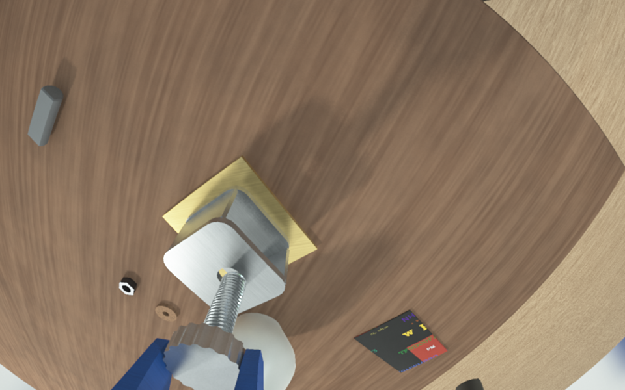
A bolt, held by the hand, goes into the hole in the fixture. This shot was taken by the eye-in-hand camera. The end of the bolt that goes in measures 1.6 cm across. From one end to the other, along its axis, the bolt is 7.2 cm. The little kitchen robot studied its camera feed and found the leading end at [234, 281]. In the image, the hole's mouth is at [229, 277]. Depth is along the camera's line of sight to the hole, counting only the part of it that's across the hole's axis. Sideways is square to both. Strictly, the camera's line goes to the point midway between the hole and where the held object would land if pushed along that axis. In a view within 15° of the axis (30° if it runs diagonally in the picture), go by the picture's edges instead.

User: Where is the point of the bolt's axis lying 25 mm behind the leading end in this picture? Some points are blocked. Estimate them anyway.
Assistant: [225, 307]

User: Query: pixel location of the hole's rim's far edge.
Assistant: [227, 286]

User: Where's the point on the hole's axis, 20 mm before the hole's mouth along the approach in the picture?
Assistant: [222, 300]

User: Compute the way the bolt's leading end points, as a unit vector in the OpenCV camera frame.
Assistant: [0.00, -0.34, 0.94]

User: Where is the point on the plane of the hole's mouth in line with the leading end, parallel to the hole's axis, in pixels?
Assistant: [234, 280]

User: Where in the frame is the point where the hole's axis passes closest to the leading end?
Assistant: [229, 278]

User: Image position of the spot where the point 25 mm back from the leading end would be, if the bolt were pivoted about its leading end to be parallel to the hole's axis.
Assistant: [226, 311]

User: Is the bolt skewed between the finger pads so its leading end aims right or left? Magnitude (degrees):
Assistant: 0°

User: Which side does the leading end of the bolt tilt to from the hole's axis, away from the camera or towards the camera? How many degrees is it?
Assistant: 7° away

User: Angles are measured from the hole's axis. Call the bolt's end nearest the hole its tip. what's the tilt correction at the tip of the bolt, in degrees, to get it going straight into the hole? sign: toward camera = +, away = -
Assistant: +7°

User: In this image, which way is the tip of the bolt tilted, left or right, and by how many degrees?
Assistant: Right, 3 degrees
